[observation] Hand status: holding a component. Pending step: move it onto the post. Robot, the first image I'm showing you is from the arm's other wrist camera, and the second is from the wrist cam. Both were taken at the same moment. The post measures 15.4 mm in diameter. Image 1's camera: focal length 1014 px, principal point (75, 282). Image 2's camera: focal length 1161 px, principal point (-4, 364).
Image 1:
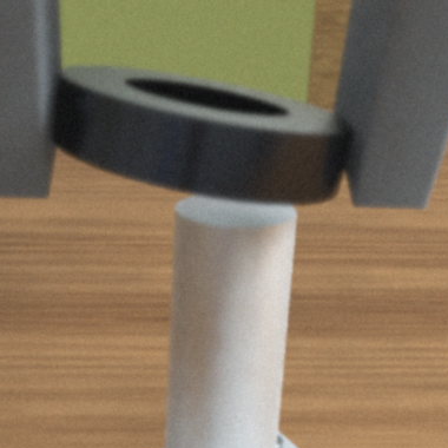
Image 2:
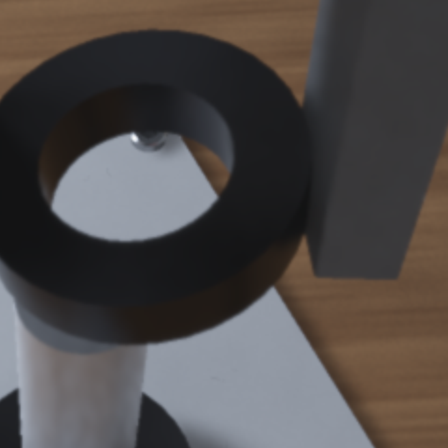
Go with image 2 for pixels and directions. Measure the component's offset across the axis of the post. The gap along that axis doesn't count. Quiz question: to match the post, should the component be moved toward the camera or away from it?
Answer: Toward it
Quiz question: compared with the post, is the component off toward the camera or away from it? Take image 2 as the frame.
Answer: Away from it
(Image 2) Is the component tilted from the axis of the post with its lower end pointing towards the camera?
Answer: No
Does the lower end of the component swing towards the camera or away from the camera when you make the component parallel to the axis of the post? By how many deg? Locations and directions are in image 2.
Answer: Towards, 3°
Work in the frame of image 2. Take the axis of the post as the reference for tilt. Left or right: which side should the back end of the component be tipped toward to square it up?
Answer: Right
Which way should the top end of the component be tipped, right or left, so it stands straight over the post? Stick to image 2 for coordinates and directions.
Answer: It should be tipped right.
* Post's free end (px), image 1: (235, 209)
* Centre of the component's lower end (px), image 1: (192, 162)
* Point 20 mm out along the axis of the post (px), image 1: (245, 50)
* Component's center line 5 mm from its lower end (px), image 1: (201, 121)
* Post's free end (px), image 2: (83, 294)
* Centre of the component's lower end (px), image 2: (142, 204)
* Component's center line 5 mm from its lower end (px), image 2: (137, 176)
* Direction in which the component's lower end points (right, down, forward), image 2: [0.21, 0.46, 0.86]
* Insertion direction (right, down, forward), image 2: [0.05, 0.50, 0.86]
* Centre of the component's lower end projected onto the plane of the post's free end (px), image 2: (138, 247)
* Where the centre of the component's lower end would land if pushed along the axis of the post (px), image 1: (189, 223)
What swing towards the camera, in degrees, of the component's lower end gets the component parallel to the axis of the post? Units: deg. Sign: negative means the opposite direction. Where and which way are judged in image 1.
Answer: -3
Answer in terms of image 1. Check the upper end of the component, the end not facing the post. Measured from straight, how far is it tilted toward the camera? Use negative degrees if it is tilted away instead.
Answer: -3°
